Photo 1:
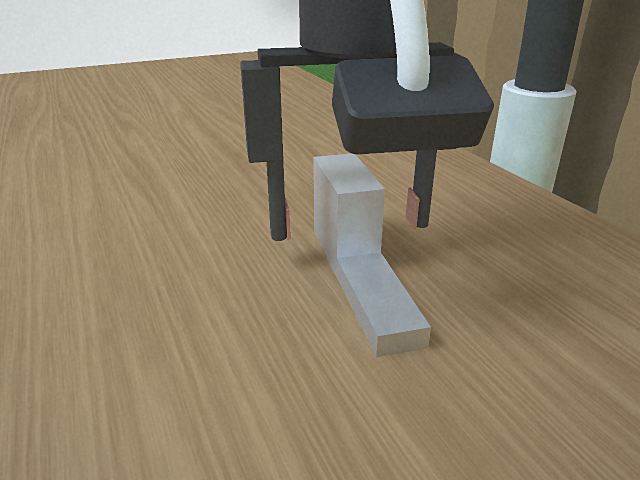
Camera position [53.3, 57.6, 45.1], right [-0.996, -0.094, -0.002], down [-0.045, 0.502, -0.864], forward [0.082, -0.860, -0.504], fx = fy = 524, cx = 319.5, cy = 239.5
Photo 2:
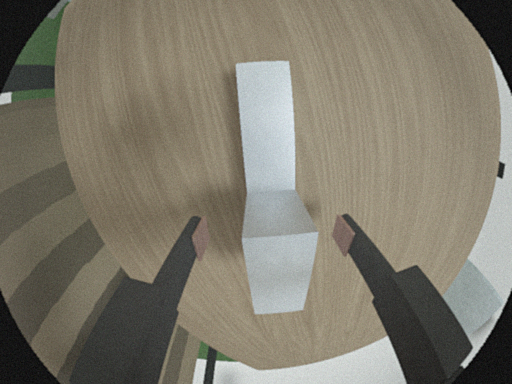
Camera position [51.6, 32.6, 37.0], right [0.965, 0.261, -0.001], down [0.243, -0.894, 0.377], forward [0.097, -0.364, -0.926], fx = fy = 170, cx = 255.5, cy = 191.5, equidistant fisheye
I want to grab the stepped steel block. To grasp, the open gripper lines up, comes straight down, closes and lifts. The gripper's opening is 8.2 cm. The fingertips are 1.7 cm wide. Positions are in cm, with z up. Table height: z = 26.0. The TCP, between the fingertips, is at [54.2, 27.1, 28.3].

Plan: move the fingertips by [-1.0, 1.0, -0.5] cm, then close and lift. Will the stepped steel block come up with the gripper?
Yes.

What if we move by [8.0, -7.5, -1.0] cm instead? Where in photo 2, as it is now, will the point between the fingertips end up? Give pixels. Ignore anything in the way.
[321, 292]

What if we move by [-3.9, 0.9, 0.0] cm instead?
[213, 200]

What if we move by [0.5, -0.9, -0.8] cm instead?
[274, 233]

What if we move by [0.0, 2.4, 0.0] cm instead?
[286, 193]

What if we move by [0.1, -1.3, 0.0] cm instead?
[268, 243]
